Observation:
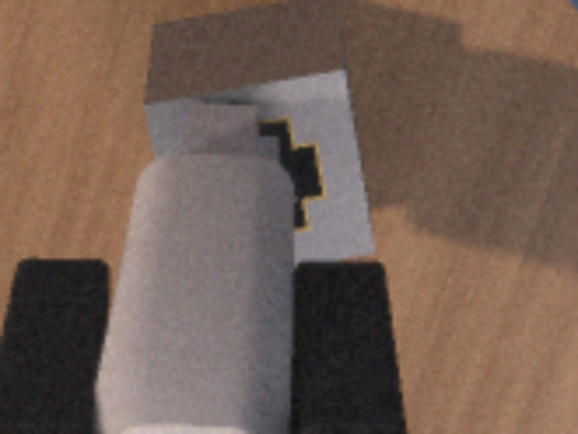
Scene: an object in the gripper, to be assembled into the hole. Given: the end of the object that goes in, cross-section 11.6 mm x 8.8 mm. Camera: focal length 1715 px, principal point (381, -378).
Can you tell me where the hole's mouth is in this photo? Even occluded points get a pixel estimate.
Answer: (261, 180)
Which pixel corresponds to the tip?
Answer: (222, 156)
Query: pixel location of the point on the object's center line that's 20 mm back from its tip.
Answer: (210, 267)
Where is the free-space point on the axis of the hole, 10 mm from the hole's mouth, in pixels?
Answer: (262, 235)
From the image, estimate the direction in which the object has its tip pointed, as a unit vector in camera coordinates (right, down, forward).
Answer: [-0.04, -0.18, 0.98]
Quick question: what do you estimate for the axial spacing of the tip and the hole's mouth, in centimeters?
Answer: 0.1
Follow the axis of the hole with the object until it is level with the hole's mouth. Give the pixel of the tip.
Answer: (222, 149)
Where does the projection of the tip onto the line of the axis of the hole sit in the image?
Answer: (261, 187)
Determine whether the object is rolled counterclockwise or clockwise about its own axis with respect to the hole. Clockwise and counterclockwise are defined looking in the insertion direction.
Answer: clockwise
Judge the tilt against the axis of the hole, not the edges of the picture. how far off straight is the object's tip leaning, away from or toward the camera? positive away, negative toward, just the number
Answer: +2°
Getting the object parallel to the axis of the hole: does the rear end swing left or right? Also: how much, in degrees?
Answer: 2° right
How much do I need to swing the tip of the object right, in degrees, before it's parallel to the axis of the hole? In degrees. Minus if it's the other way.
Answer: -2
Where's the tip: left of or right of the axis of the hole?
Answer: left
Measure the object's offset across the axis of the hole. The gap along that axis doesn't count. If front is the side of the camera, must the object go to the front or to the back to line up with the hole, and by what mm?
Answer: To the back, 3 mm.
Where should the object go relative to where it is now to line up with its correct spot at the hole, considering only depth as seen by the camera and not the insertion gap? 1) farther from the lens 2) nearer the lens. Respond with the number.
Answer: 1
